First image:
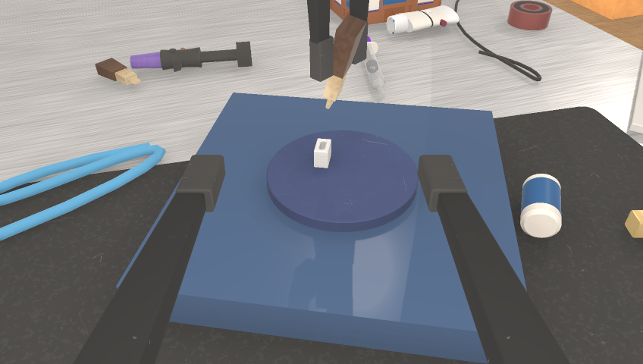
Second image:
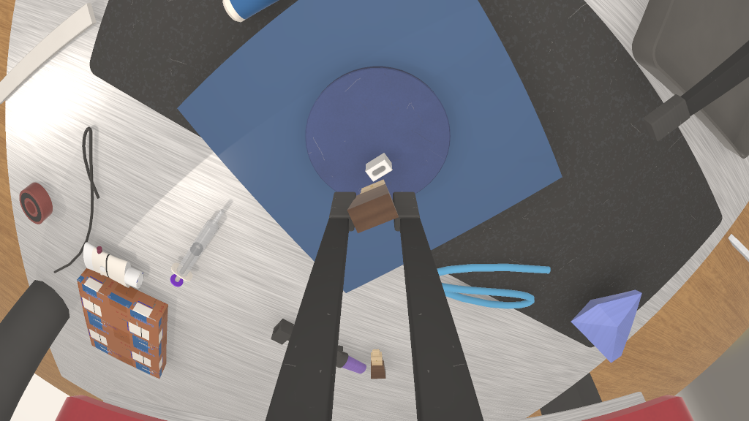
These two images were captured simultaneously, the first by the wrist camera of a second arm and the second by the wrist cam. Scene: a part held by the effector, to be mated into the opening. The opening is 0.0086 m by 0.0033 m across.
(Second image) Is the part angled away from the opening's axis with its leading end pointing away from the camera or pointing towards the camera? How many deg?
away, 16°
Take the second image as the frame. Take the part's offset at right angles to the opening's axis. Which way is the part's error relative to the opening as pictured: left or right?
Left
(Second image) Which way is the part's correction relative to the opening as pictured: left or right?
Right
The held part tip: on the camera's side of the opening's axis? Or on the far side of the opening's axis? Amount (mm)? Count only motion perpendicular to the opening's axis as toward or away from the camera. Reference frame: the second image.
camera's side, 3.2 mm
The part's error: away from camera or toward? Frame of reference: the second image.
Toward the camera.
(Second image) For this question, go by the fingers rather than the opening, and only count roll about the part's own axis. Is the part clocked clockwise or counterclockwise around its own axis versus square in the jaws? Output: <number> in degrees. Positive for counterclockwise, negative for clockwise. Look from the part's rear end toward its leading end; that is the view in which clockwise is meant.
23
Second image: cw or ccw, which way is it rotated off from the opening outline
cw
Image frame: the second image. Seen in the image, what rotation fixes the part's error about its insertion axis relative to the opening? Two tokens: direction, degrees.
anticlockwise 11
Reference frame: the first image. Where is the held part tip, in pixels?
(329, 105)
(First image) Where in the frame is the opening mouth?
(322, 144)
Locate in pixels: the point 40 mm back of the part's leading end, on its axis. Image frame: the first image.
(347, 41)
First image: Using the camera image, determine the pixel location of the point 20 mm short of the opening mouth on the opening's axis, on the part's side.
(322, 114)
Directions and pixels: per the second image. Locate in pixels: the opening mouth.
(378, 171)
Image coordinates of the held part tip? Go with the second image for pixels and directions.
(375, 187)
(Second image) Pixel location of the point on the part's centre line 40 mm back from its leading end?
(373, 207)
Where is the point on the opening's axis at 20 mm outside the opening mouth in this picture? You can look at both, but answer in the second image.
(379, 187)
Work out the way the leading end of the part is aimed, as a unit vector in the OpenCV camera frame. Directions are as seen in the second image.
[0.02, -0.26, 0.96]
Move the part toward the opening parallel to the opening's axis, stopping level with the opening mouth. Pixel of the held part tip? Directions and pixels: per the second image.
(375, 166)
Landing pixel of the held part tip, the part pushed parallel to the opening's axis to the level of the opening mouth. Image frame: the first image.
(329, 145)
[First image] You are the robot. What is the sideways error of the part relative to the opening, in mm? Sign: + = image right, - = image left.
+3.7 mm
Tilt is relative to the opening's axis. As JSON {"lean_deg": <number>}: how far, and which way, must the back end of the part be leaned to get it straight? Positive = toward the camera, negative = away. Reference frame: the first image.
{"lean_deg": -10}
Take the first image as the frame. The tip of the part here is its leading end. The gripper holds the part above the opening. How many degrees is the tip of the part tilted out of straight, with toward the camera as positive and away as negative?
-10°
